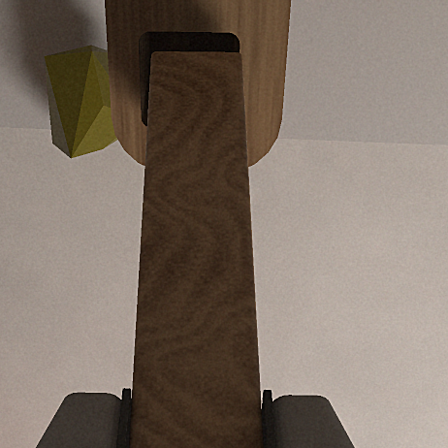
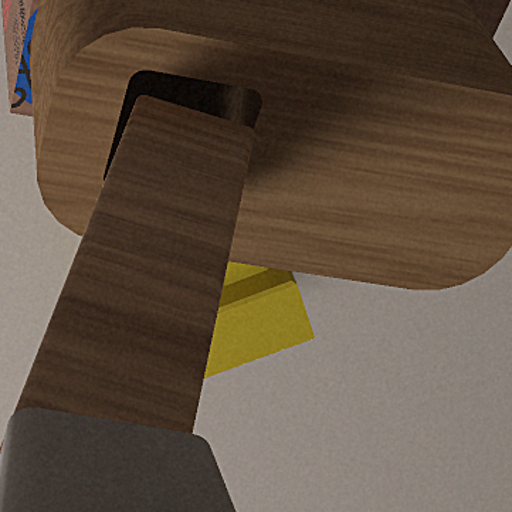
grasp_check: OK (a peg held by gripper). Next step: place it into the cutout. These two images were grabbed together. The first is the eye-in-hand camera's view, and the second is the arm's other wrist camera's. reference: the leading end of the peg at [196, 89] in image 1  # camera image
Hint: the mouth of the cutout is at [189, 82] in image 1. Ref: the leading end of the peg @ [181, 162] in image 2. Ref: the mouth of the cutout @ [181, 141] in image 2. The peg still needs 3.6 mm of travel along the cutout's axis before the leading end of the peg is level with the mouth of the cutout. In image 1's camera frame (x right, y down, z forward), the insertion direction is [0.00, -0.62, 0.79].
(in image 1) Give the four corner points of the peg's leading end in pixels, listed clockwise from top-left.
[153, 52], [240, 52], [236, 123], [156, 122]
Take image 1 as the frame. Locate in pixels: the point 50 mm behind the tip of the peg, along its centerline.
[196, 280]
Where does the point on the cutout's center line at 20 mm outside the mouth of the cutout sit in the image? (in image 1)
[187, 122]
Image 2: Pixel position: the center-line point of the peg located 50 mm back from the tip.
[120, 367]
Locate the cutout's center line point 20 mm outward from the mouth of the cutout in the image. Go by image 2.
[199, 216]
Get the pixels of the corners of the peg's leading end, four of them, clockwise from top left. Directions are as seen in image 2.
[140, 95], [253, 129], [218, 226], [113, 194]
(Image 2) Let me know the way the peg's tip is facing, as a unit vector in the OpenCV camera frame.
[0.20, -0.63, 0.75]
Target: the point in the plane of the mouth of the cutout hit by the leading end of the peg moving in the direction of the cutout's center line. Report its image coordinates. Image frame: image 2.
[178, 150]
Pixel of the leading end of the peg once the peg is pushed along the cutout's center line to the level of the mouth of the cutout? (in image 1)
[196, 82]
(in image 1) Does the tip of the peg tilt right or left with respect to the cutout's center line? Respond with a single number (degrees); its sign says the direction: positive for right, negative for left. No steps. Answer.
-1
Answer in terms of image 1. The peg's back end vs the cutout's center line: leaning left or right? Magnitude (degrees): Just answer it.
Right, 1°
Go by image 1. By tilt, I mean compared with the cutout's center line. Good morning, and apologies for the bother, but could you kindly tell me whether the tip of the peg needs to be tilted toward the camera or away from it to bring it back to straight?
Away
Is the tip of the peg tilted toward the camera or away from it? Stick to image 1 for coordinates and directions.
toward
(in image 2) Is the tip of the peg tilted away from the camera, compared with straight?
Yes
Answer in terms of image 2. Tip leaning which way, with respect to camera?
Away from the camera.
